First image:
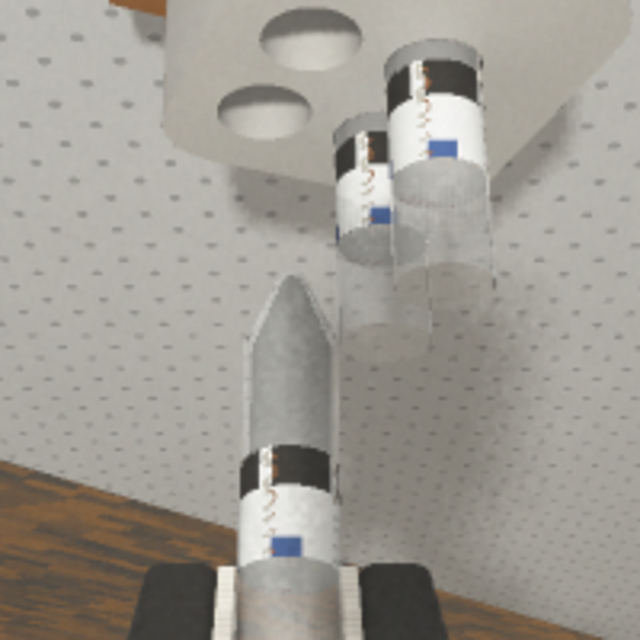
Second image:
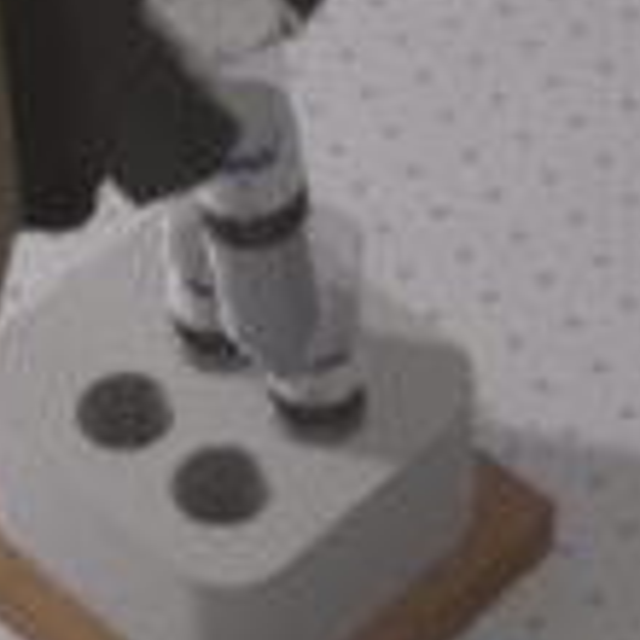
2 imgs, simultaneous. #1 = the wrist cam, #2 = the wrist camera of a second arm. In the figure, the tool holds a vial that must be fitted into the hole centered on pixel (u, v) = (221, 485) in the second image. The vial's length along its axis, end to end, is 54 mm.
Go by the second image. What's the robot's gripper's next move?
Swing the vial's tail end 6 deg to the right and 2 deg toward the viewer, pivoting on its tip. Shift the vial 8.5 mm to the left. Then slide it straight in.
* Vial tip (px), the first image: (292, 275)
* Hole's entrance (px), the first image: (264, 112)
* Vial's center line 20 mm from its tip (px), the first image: (290, 414)
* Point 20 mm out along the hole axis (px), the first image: (263, 250)
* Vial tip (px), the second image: (290, 378)
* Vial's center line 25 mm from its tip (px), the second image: (258, 223)
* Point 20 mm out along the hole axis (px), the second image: (213, 377)
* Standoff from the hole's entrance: 19.5 mm
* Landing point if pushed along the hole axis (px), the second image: (295, 483)
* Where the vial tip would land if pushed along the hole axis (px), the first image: (292, 145)
